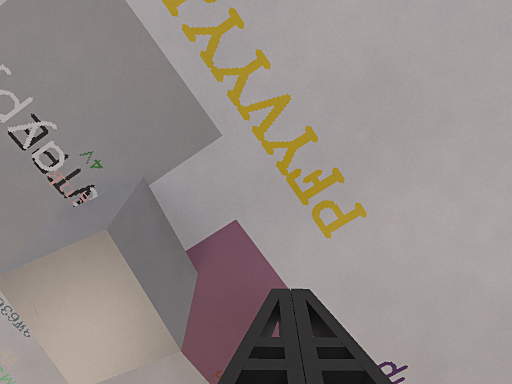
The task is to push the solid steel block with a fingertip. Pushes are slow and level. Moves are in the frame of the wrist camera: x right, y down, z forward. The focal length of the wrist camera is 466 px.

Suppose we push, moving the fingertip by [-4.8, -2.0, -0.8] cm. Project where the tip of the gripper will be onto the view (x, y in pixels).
[89, 223]

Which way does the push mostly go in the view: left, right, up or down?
left

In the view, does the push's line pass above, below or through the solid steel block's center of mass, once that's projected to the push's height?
Above it

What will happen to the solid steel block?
It slides, and turns counterclockwise by about 35° (seen from above).
